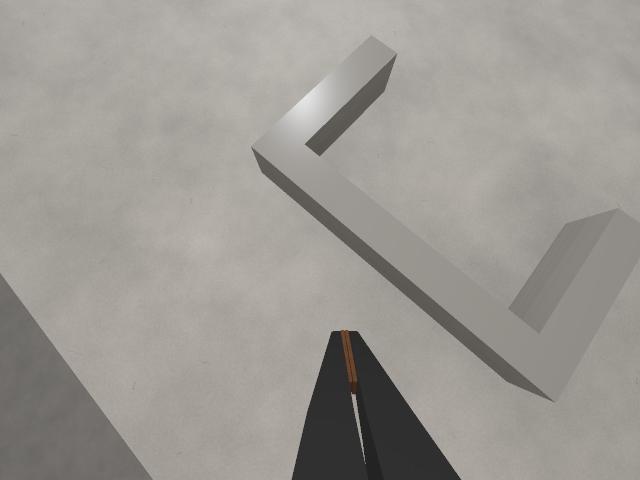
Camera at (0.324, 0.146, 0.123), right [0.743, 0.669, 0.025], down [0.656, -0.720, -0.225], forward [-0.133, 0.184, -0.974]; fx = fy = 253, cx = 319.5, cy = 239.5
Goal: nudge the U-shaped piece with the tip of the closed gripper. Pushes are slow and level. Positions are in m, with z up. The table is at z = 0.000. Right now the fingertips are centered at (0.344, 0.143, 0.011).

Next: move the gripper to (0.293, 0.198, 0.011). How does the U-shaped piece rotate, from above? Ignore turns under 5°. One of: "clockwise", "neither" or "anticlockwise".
clockwise

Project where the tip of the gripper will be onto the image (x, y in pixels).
(337, 172)

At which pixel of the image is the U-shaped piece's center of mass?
(417, 220)
